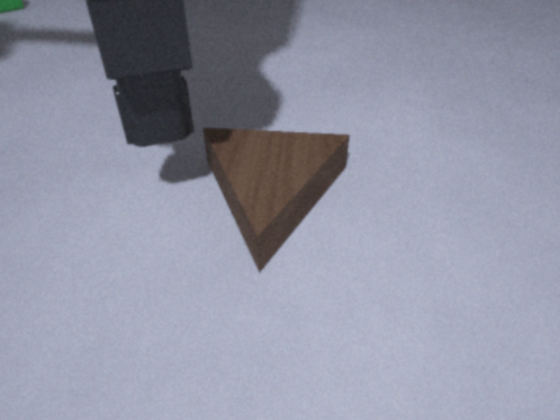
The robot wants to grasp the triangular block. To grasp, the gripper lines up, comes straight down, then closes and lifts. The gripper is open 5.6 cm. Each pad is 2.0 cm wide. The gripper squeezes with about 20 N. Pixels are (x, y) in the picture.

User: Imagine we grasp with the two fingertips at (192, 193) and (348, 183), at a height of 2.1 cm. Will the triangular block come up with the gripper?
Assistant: No
